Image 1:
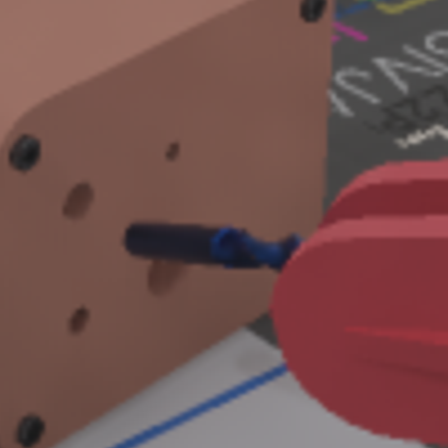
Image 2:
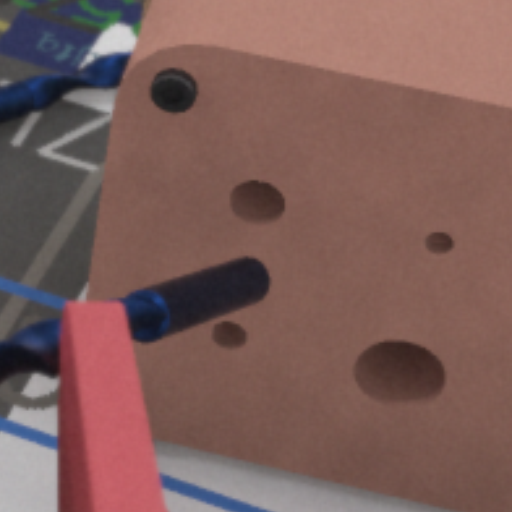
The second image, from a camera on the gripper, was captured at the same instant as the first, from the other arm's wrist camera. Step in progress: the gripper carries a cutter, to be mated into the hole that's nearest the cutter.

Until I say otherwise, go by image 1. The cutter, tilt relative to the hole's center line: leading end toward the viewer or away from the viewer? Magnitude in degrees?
32° away
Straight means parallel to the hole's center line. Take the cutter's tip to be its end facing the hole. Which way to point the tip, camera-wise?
Toward the camera.
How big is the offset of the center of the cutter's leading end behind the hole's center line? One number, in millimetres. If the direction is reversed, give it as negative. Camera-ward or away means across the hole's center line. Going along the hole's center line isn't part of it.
2
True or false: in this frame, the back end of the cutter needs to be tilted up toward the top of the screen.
False
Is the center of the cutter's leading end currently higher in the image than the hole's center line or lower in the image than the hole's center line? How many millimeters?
1 mm lower
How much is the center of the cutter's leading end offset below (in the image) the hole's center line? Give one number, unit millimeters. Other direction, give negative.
1
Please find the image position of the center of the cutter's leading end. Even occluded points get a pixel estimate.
(138, 239)
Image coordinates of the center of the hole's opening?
(78, 202)
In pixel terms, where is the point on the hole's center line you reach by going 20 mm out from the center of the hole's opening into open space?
(200, 262)
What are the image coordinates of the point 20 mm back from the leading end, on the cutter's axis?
(212, 246)
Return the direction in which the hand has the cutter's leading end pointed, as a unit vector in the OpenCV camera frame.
[-0.38, 0.02, 0.92]
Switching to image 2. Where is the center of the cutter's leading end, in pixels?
(248, 280)
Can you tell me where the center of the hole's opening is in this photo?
(257, 203)
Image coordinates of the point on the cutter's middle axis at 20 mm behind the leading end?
(164, 309)
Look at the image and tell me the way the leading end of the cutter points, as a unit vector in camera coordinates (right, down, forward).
[0.49, -0.18, 0.85]
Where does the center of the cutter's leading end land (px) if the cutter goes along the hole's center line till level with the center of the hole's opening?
(264, 220)
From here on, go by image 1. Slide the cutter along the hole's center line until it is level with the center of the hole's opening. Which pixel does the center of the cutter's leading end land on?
(84, 212)
